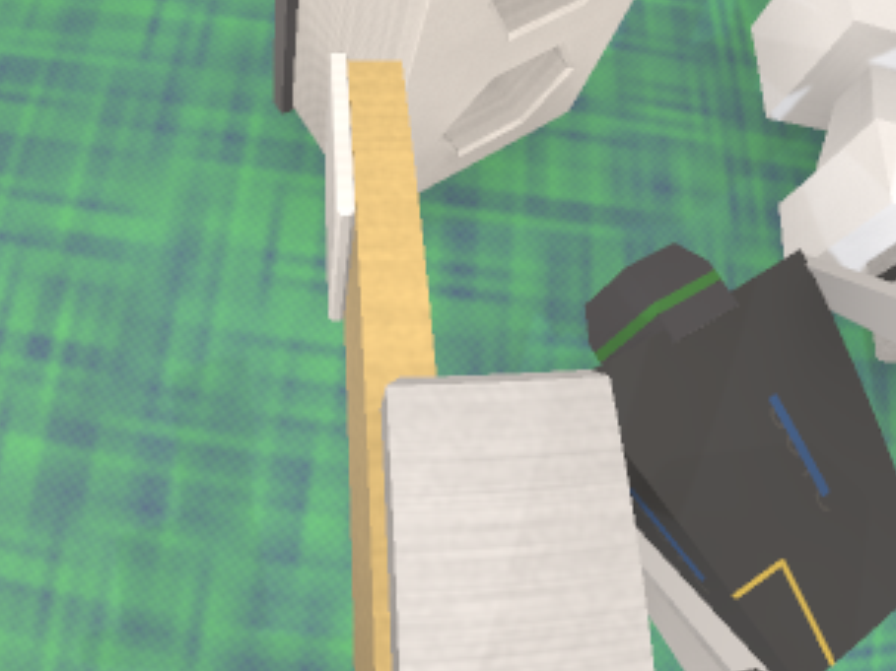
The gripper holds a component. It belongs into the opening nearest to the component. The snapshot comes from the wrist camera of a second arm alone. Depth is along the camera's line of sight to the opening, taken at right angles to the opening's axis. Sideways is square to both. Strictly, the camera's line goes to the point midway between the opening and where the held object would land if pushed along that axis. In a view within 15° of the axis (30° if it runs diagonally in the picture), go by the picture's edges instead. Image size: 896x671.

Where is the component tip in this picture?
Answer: (632, 280)
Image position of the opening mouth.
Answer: (509, 103)
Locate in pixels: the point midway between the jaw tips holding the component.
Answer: (682, 362)
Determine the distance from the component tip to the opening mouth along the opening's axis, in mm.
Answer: 44 mm
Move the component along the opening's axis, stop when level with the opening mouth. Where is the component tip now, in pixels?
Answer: (507, 107)
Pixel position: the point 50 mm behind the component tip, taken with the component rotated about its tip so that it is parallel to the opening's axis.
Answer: (768, 485)
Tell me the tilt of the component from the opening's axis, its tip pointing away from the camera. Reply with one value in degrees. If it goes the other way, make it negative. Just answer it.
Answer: 11
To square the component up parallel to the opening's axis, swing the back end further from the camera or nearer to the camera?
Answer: Further
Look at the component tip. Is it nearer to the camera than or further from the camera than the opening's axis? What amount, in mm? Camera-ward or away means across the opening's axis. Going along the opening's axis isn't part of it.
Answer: Further, 2 mm
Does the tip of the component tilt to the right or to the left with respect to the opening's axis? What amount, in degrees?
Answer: Right, 1 deg
